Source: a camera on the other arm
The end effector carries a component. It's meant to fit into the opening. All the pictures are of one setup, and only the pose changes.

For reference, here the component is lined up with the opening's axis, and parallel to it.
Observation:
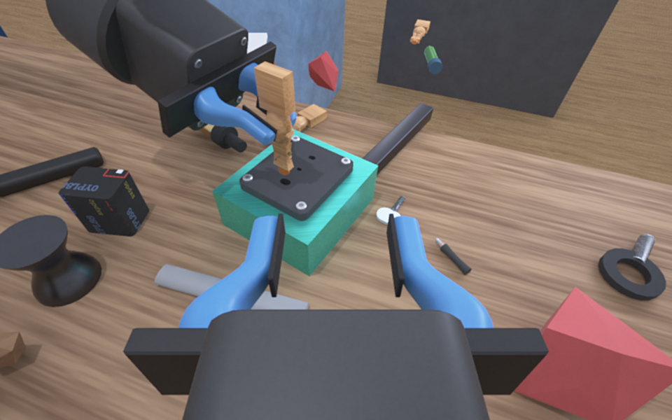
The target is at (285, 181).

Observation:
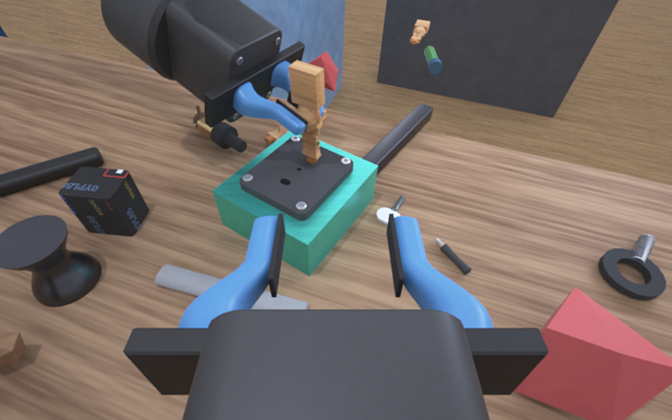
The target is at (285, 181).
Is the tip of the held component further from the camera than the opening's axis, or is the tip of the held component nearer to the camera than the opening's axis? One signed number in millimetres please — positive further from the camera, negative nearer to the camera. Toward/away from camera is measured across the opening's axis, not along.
+20
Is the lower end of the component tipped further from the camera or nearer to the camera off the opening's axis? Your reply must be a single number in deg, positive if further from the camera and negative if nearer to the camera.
+1
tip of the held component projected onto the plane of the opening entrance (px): (312, 161)

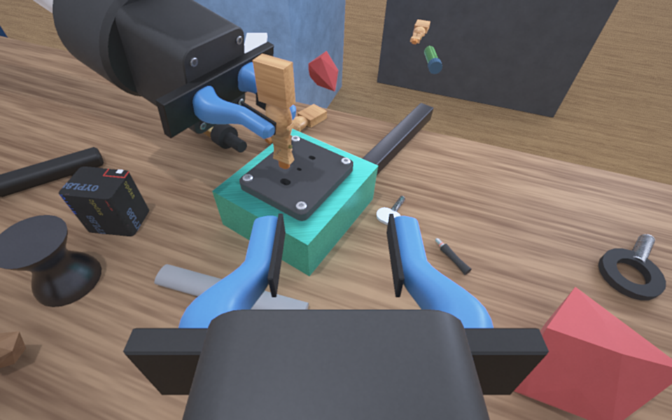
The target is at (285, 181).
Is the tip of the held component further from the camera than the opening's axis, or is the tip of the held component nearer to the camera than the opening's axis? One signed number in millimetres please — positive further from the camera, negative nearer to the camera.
+1
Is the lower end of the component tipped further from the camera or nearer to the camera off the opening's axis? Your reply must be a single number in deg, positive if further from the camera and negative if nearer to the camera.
0
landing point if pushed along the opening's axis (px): (285, 180)

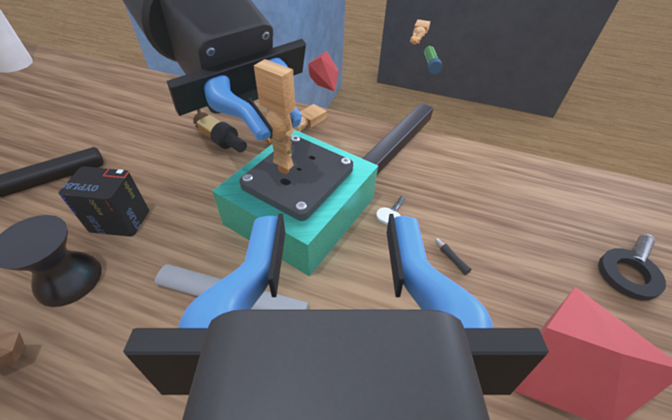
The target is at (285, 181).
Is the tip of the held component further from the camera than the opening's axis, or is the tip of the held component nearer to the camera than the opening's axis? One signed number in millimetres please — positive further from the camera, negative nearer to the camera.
0
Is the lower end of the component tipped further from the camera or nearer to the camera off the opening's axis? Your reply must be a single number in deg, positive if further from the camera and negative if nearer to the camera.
0
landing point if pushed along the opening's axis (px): (285, 181)

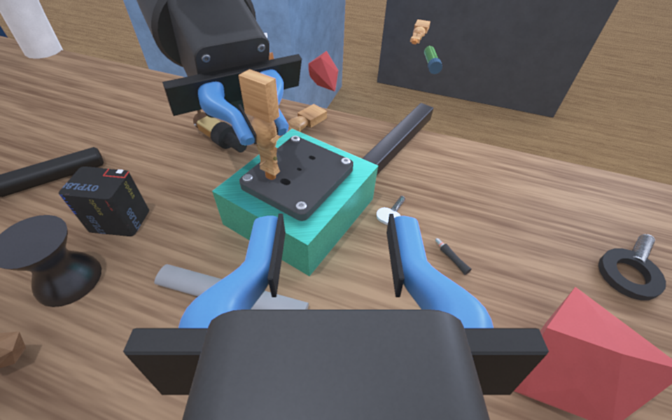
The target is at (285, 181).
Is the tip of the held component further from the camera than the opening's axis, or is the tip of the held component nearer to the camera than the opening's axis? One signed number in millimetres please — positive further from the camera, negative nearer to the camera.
+4
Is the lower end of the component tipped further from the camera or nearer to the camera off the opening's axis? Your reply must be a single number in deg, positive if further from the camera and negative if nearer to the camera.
-2
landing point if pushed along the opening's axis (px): (271, 179)
